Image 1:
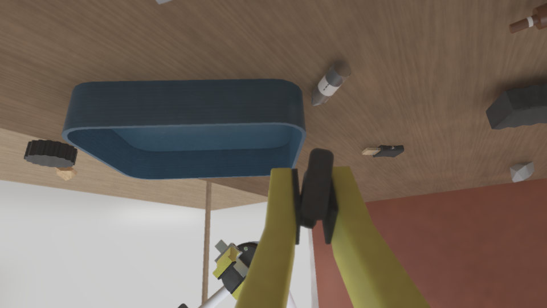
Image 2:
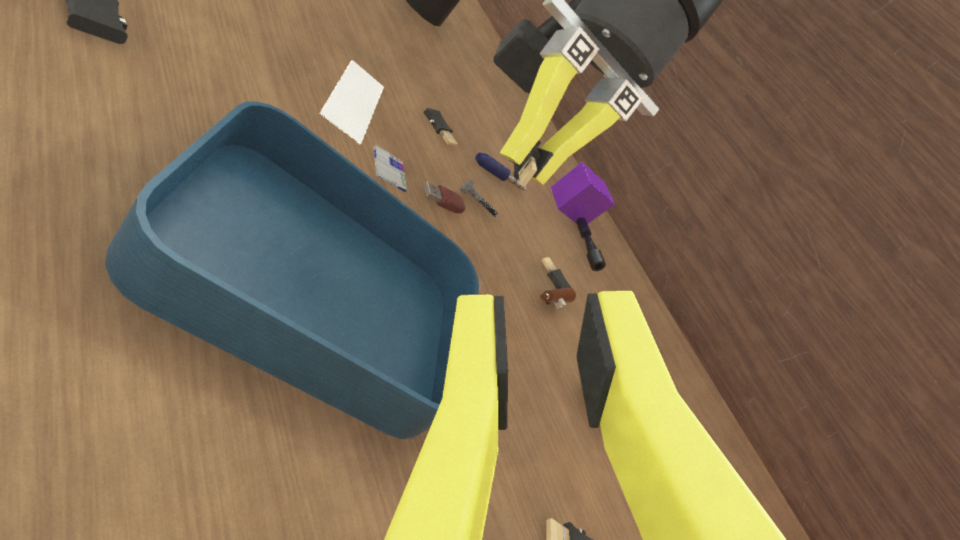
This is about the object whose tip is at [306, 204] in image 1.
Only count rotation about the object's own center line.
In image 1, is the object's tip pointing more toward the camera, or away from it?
away
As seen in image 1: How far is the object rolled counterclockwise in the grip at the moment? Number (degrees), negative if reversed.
-12
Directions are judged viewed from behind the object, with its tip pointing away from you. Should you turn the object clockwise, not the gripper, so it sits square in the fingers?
no
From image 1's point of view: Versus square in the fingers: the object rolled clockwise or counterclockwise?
clockwise
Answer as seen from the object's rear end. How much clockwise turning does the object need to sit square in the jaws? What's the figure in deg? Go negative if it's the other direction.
-12
